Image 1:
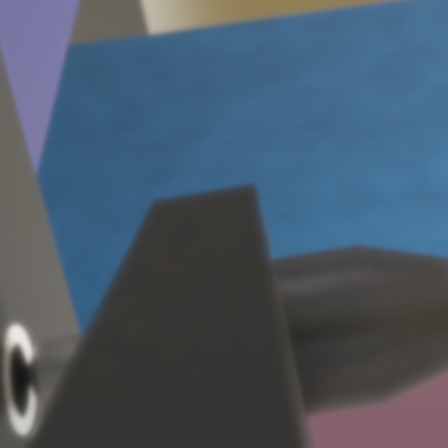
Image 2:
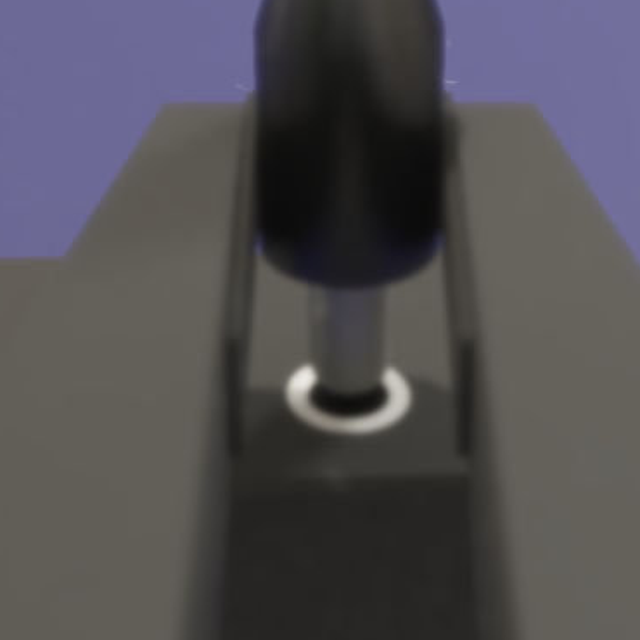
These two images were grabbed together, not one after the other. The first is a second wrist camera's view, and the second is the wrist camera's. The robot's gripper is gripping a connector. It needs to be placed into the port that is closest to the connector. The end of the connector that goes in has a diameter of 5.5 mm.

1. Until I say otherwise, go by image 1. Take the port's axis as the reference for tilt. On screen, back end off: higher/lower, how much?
Higher, 2°
